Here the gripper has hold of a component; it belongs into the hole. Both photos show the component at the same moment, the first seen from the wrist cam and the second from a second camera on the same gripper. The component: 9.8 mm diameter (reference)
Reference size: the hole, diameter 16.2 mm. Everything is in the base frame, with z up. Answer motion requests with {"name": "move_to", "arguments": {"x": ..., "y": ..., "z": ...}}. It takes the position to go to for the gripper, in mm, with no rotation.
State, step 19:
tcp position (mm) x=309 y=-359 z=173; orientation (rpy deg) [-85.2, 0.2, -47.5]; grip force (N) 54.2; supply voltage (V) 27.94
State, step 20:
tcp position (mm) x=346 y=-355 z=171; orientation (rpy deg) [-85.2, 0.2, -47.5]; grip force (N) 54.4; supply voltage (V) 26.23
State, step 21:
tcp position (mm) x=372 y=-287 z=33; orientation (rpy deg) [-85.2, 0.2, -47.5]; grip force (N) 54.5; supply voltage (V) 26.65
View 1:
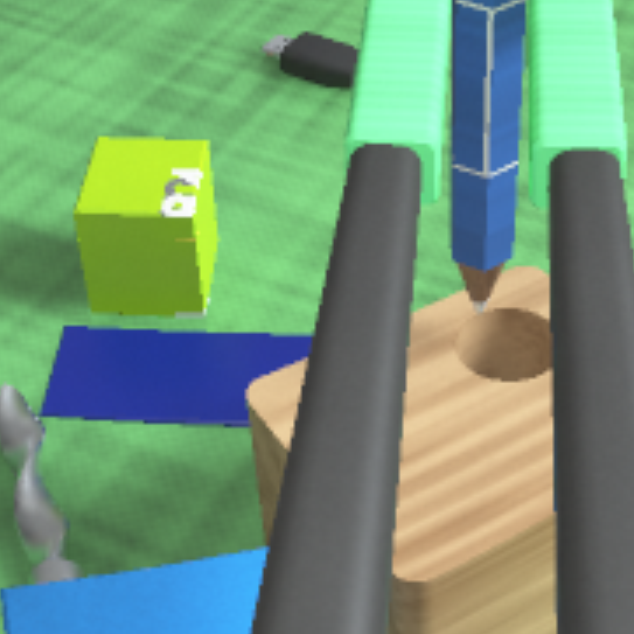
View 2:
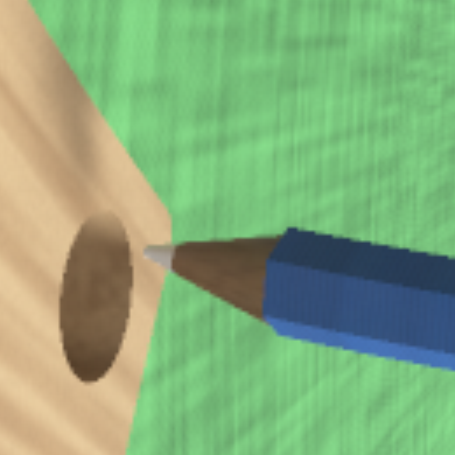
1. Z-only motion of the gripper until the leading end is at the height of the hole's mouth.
{"name": "move_to", "arguments": {"x": 372, "y": -287, "z": 28}}
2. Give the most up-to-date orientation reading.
[-85.2, 0.2, -47.5]
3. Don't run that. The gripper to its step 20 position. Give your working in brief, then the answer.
Now at x=372 y=-287 z=33
Move by x=-26 y=-68 z=138
x: 372 - 26 = 346
y: -287 - 68 = -355
z: 33 + 138 = 171
So: {"name": "move_to", "arguments": {"x": 346, "y": -355, "z": 171}}
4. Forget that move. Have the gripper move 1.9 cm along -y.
{"name": "move_to", "arguments": {"x": 372, "y": -306, "z": 33}}
